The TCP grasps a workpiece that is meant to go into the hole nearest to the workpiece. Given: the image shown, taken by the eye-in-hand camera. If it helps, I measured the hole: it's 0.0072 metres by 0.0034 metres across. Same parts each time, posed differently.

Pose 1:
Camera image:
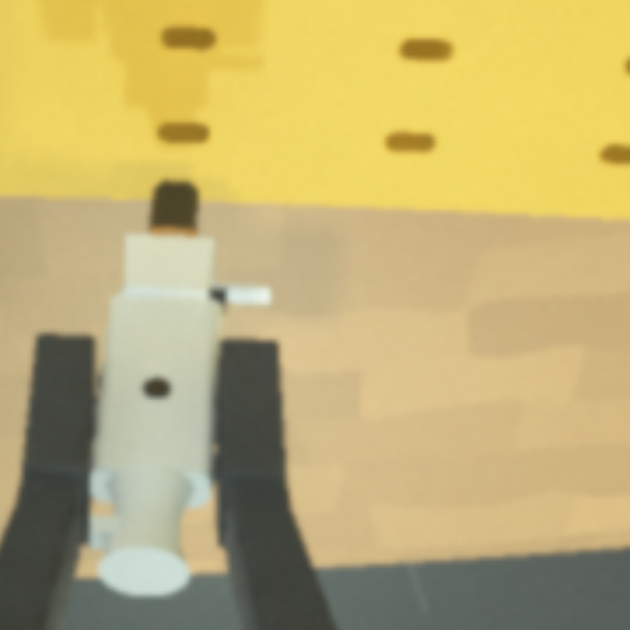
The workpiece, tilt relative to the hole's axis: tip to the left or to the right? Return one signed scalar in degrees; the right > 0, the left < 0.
2
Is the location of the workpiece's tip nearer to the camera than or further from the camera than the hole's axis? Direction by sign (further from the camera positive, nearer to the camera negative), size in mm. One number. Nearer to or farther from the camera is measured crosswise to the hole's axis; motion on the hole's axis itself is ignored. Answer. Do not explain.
4.5
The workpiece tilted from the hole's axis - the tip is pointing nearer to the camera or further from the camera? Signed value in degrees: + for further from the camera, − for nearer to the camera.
2
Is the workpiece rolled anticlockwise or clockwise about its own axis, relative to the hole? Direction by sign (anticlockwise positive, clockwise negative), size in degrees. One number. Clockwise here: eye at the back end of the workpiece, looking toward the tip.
0
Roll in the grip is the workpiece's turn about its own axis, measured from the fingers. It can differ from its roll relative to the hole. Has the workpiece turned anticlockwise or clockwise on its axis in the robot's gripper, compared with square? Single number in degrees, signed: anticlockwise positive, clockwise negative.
0

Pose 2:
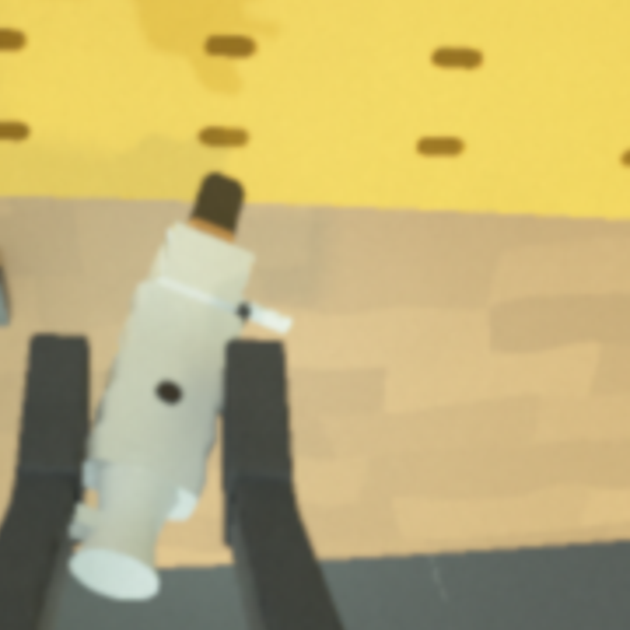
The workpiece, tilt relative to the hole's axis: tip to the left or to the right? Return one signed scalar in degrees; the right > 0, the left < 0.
11
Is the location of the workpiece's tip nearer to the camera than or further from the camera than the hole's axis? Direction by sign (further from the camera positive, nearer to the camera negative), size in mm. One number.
-1.7
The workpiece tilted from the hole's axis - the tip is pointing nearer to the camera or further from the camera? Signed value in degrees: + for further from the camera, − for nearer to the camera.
1
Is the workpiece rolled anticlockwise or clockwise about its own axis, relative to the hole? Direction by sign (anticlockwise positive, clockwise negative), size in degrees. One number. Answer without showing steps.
-18
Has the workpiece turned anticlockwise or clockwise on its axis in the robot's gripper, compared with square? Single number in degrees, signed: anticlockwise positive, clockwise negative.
-18

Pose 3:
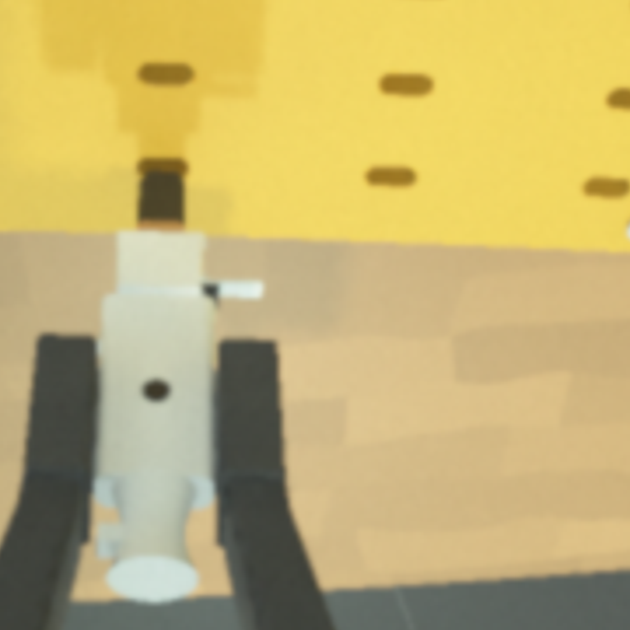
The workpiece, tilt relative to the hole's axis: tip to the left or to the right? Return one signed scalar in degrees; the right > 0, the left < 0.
0
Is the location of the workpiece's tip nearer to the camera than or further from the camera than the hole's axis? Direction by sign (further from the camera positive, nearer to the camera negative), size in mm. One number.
0.0
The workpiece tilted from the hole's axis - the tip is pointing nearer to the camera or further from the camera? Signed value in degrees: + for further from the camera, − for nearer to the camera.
0
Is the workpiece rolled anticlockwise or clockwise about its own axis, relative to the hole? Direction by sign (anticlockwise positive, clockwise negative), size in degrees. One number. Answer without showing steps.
0
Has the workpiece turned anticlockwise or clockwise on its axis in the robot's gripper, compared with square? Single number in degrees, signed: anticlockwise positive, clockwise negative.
0

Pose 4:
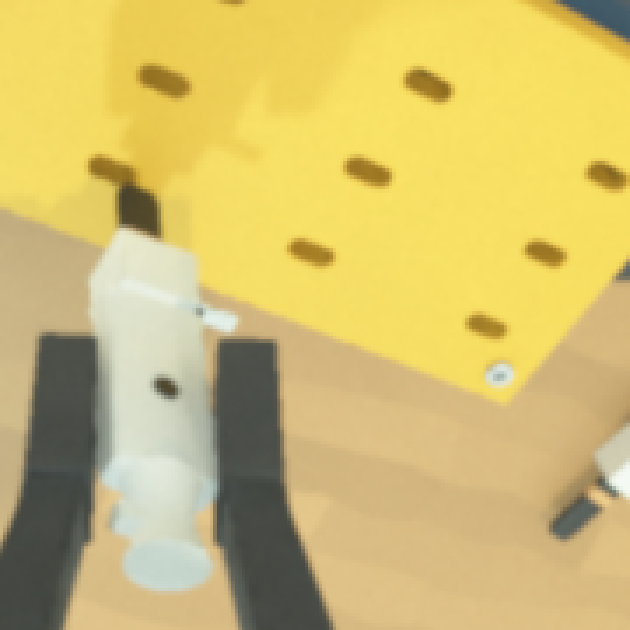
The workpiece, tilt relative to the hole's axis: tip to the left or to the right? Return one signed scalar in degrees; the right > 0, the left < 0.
-2
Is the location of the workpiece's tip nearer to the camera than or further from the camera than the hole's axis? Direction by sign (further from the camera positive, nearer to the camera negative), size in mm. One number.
3.1
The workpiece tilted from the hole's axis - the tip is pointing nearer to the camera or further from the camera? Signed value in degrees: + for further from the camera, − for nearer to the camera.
-1
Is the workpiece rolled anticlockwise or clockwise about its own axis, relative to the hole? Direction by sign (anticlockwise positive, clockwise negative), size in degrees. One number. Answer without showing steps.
0
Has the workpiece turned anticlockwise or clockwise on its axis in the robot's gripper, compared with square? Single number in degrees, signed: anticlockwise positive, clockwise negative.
-26

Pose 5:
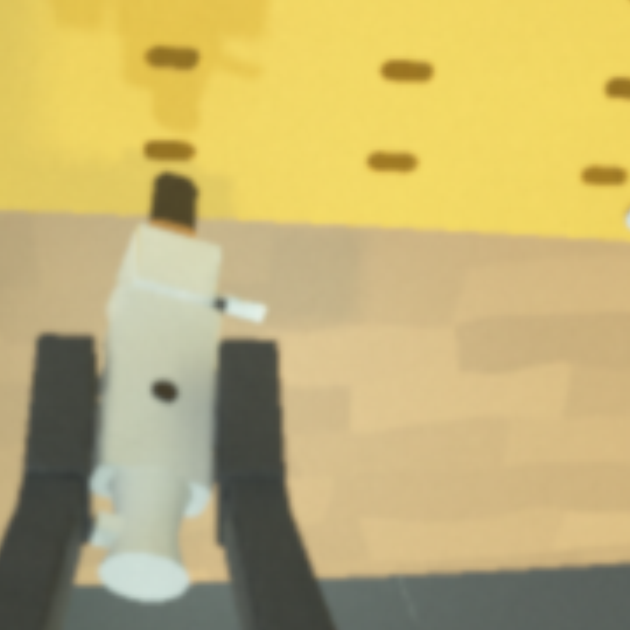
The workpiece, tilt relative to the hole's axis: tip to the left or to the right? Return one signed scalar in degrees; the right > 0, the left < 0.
1
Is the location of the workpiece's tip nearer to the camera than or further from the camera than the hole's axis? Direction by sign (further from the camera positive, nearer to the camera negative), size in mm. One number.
-0.5
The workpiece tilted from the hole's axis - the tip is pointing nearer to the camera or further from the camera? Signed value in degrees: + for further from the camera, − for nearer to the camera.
0
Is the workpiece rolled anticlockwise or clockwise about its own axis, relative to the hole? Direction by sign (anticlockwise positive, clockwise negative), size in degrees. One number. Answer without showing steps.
-16
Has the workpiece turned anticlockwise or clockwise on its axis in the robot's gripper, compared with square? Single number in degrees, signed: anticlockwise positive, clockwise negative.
-16

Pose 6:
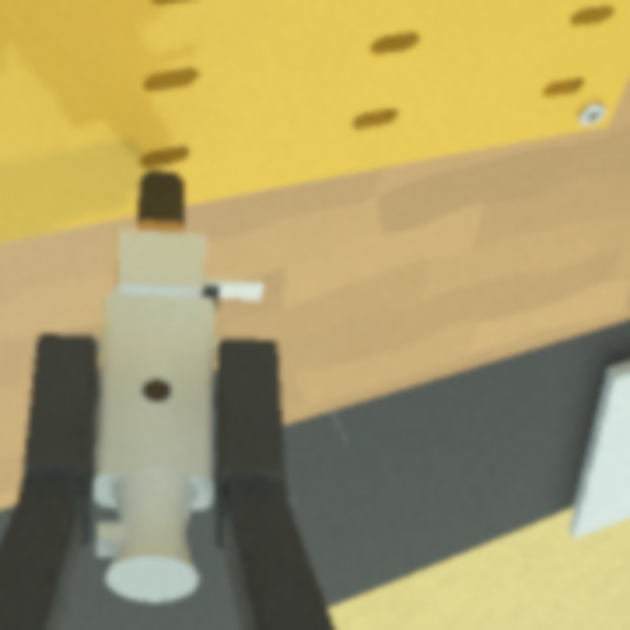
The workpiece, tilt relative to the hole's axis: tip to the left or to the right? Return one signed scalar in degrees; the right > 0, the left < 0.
14
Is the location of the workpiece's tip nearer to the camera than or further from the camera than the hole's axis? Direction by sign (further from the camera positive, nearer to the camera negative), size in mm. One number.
-0.4
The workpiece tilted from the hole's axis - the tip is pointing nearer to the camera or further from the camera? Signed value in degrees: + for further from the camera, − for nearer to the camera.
17
